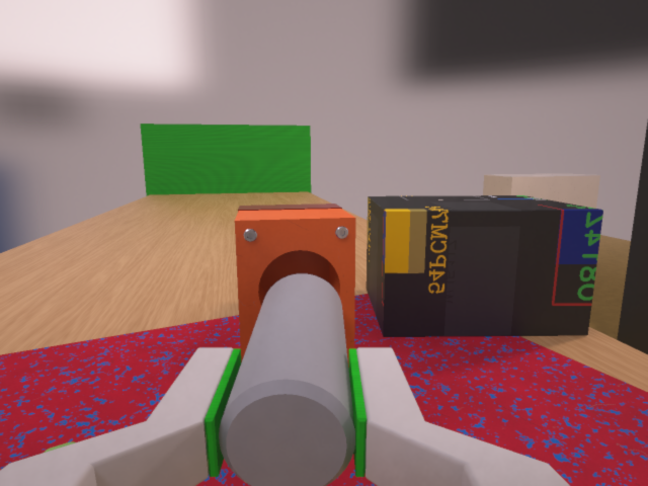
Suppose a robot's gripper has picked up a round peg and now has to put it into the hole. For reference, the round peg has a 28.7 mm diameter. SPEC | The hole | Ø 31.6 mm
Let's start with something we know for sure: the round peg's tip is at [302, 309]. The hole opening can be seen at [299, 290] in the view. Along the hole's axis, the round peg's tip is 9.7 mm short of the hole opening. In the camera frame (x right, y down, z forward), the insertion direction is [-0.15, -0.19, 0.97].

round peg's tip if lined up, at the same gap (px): [302, 298]
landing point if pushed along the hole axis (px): [300, 300]
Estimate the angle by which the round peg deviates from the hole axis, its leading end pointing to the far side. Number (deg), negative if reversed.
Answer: -1
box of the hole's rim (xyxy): [258, 250, 339, 328]
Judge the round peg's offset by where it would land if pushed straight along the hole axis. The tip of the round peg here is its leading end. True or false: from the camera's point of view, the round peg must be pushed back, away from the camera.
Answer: False
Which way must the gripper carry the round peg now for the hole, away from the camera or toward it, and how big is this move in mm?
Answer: Toward the camera, 4 mm.
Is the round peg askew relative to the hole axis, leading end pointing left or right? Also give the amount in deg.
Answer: right, 9°
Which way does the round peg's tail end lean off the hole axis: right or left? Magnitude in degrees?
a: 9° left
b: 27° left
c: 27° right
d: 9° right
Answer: a
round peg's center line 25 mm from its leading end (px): [298, 342]
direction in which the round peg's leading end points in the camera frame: [0.00, -0.25, 0.97]
